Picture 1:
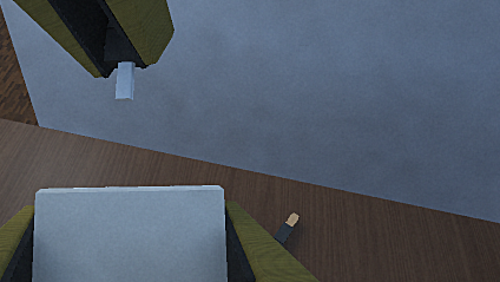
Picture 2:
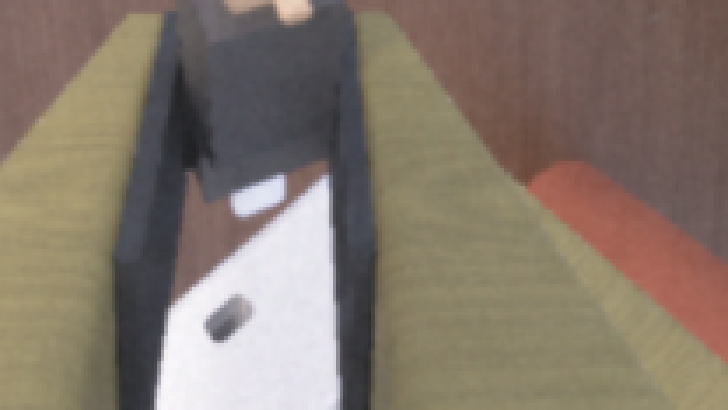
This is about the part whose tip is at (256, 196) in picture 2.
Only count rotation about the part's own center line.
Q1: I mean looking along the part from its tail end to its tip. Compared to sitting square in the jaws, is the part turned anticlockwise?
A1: Yes
